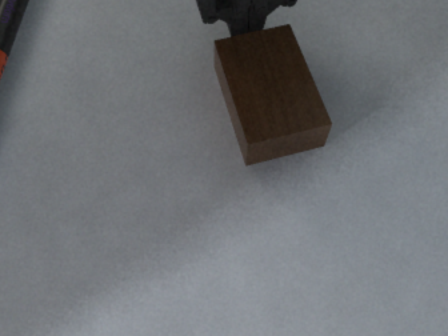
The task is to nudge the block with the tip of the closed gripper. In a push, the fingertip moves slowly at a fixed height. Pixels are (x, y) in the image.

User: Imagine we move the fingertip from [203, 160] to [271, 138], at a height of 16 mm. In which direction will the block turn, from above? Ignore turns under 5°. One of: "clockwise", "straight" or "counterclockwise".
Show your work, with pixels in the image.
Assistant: In the image, it goes mostly right.
The center of mass is at [268, 92].
The push's line passes below the center of mass.
Pushing right, below the center of mass, turns it counterclockwise.
Answer: counterclockwise
